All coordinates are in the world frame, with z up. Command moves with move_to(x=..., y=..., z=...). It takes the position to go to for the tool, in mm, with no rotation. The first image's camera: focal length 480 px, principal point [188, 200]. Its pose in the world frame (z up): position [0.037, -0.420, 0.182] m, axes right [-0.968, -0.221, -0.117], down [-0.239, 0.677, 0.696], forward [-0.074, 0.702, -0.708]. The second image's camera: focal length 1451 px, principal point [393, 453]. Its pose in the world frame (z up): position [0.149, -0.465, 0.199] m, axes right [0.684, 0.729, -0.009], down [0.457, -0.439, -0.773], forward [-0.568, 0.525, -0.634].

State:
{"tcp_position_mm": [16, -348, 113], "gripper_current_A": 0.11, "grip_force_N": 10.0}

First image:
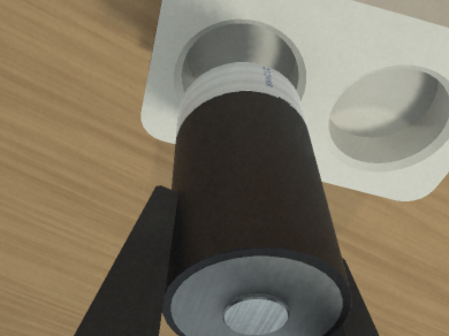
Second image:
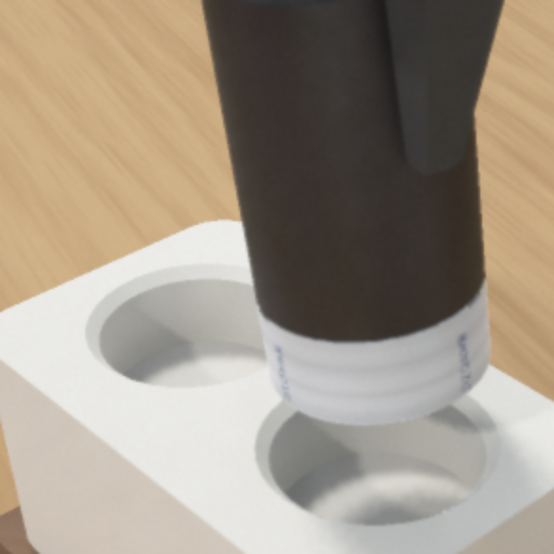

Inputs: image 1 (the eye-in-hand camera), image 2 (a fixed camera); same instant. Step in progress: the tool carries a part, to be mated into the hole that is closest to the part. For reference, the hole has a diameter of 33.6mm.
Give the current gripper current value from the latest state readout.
0.11 A
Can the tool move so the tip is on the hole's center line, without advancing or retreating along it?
move_to(x=17, y=-350, z=113)
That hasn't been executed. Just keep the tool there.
move_to(x=16, y=-348, z=113)
